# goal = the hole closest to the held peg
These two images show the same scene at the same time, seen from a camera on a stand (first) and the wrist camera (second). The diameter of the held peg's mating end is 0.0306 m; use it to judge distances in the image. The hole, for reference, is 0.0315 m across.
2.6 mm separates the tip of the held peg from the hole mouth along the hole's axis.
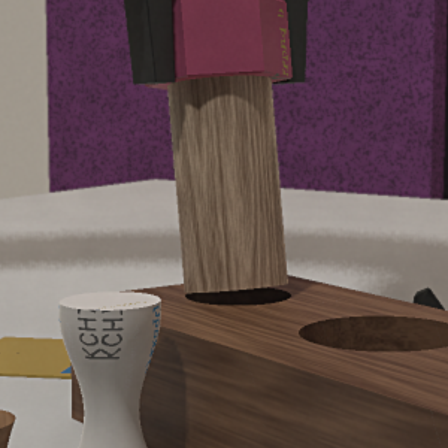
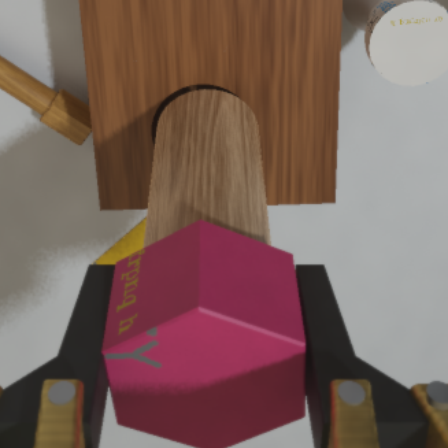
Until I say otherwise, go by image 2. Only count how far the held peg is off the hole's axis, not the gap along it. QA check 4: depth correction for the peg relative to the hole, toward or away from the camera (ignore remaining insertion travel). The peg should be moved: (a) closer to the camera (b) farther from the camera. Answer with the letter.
b

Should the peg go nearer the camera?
No

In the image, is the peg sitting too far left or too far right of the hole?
Right

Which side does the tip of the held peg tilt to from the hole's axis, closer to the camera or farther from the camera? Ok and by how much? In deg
9° closer

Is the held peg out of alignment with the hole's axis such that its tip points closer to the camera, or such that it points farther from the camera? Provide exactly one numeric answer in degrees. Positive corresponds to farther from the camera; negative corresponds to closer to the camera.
-9
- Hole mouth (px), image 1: (238, 295)
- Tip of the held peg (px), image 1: (236, 287)
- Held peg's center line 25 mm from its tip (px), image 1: (229, 203)
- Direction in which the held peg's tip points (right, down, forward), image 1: [0.08, 1.00, 0.00]
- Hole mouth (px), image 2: (202, 132)
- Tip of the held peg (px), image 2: (207, 132)
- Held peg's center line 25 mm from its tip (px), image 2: (207, 186)
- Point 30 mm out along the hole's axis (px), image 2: (202, 182)
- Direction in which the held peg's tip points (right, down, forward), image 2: [0.00, -0.49, 0.87]
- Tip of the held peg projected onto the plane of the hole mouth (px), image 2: (207, 128)
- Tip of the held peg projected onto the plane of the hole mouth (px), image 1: (236, 296)
